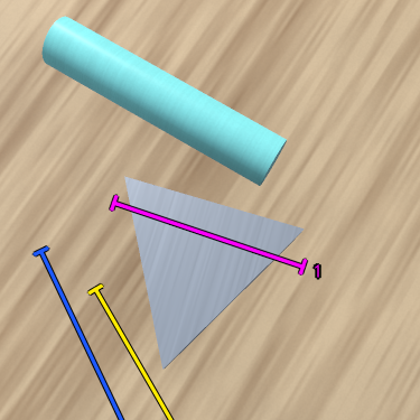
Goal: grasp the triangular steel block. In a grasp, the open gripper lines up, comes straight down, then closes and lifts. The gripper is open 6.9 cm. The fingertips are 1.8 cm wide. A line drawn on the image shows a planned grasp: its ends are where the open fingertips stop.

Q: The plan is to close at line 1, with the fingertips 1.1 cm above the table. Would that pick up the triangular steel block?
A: Yes.
